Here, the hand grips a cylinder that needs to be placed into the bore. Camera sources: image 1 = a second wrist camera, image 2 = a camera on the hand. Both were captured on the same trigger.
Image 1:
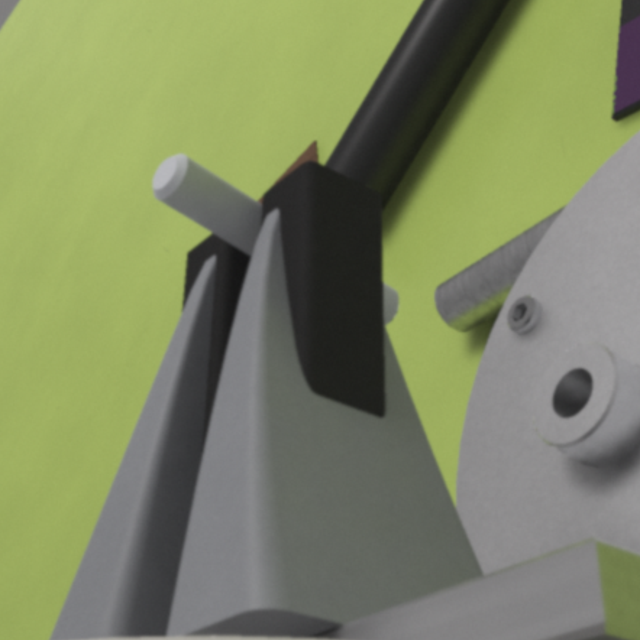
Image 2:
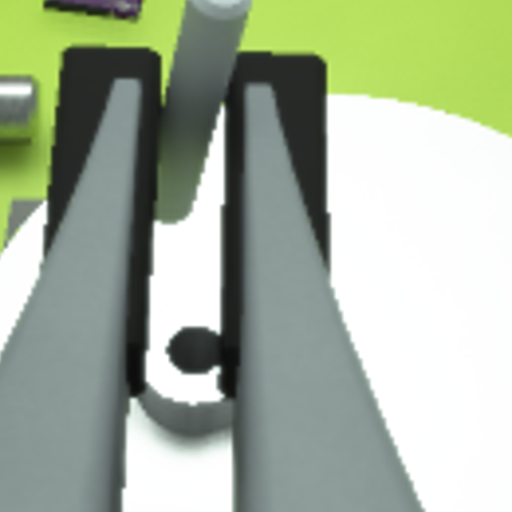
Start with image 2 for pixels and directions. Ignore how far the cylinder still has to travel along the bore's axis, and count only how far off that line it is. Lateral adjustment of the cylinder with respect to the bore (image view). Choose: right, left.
Right
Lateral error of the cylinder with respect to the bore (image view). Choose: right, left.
Left
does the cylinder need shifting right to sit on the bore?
yes
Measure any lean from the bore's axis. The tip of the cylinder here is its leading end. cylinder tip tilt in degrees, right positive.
-8
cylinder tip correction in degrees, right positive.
8
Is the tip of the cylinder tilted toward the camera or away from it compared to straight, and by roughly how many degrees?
Away from the camera, 4°
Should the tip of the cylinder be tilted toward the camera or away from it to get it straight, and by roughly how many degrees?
Toward the camera, 4°
